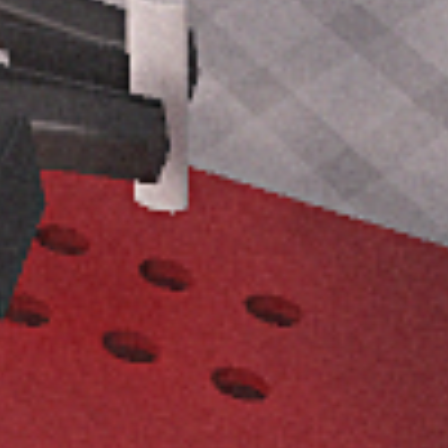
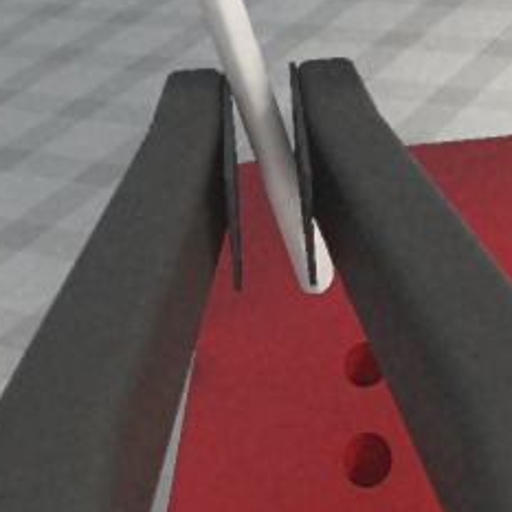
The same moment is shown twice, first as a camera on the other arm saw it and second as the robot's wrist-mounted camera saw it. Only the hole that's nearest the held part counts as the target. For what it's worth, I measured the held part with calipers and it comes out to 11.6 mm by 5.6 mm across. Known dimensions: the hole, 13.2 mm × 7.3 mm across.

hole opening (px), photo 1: x=166, y=274
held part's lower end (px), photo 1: x=160, y=202
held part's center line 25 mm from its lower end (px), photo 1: x=159, y=112
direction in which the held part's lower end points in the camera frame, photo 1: [-0.07, 0.66, 0.74]
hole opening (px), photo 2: x=365, y=363
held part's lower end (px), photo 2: x=316, y=277
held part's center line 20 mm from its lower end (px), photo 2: x=278, y=166
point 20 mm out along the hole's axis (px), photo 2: x=353, y=257
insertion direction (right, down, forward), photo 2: [0.15, 0.86, 0.48]
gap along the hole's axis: 18.4 mm
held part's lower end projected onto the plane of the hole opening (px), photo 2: x=329, y=375
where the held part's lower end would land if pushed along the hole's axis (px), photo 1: x=167, y=250
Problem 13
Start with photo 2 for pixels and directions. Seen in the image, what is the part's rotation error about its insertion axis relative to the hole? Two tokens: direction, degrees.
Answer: anticlockwise 5
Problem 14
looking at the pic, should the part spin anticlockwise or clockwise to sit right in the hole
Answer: clockwise
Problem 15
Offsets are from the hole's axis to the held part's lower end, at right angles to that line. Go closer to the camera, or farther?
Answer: Farther.
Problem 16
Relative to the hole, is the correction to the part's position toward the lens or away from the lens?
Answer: Away from the lens
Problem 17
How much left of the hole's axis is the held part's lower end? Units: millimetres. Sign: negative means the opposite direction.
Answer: 6.0
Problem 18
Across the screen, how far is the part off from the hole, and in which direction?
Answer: 6.0 mm to the left
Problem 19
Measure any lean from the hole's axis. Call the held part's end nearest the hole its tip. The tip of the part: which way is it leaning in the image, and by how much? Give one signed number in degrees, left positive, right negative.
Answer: -10°
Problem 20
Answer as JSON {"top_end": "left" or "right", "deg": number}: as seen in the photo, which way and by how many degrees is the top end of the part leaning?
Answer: {"top_end": "left", "deg": 10}
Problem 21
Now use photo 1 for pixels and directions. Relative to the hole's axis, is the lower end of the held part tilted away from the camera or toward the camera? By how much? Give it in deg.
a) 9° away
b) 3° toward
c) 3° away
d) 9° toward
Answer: d
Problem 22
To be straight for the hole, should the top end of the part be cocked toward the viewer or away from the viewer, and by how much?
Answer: Toward the viewer, 9°
